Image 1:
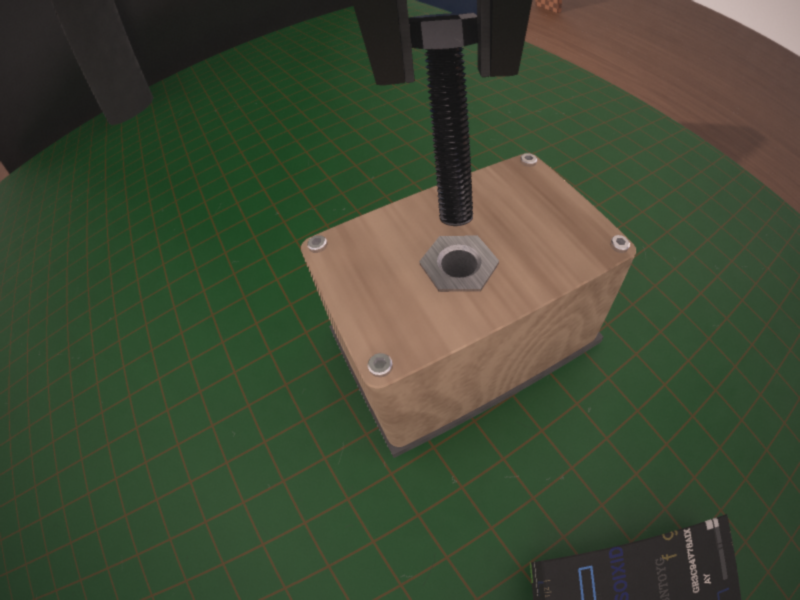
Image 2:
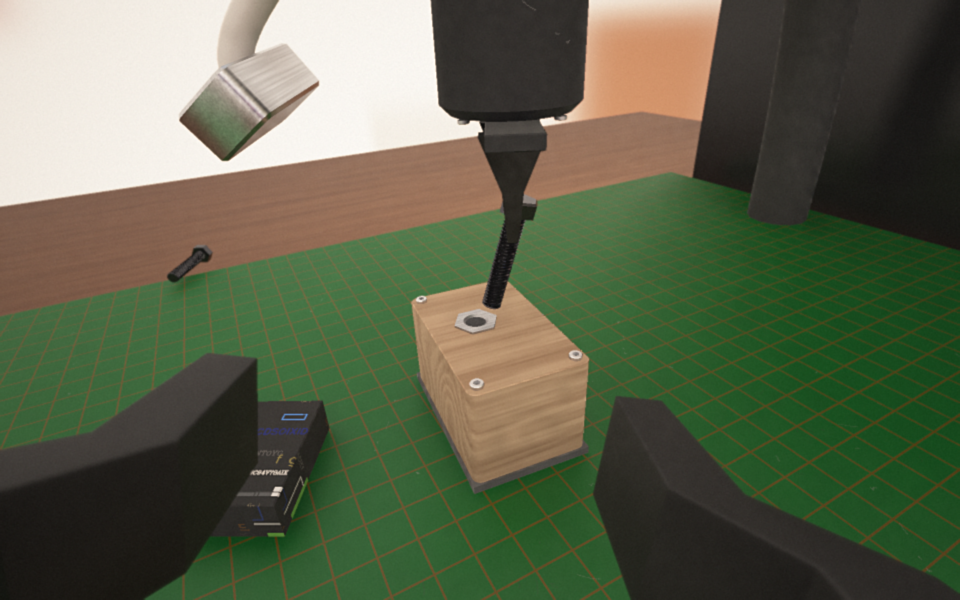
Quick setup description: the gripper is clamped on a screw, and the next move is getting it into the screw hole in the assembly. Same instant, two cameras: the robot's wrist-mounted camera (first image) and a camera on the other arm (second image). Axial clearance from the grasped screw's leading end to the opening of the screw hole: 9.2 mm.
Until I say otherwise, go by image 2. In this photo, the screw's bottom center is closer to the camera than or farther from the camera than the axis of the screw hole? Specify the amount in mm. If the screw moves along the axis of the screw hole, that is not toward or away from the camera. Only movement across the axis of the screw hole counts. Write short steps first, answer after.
Image 2: bottom at (491, 304), screw hole at (475, 320)
Image 1: bottom at (456, 218), screw hole at (459, 260)
Let g be the gap along the axis, d the offset away from image 2's camera, and s the offset to the right in image 2
s ≈ 8.2 mm
In image 2 it looks 7.5 mm out along the axis: 0.86 g + 0.52 d - 0.01 s = 7.5
In image 1 it looks -0.9 mm across the axis (right is positive): -0.99 d - 0.17 s = -0.9
Solving: g = 9.1 mm, d = -0.5 mm
So: 0.5 mm closer
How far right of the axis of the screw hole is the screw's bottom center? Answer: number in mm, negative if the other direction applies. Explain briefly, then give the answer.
Bottom at (491, 304), screw hole at (475, 320)
Gap along the axis ≈ 9.2 mm
Pushed straight in, it lands at (491, 320)
Its miss has a component of 15.9 px right
Scale that way ≈ 1.95 px/mm
Offset = 15.9 / 1.95 = 8.2 mm
So: 8.2
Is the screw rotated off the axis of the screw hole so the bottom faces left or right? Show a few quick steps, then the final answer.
Bottom at (491, 304)
30 mm back along its center line: (506, 250)
If it were straight, that would be at (489, 249)
The difference has a component of 16.9 px right
At about 2.11 px/mm, that's 16.9 / 2.11 = 8.0 mm
Its top leans asin(8.0 / 30) = 15° that way, so its bottom points left
So: Left
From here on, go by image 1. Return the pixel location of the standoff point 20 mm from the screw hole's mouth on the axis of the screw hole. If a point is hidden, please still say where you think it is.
(459, 210)
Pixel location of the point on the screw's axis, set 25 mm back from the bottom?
(450, 135)
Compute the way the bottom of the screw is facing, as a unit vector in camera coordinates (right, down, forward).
[0.12, 0.77, 0.62]
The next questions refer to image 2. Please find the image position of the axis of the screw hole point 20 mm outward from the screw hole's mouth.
(474, 285)
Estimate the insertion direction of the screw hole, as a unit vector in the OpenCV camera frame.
[0.05, 0.87, 0.48]
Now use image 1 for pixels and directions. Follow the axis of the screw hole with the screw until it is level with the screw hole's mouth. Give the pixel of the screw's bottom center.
(456, 240)
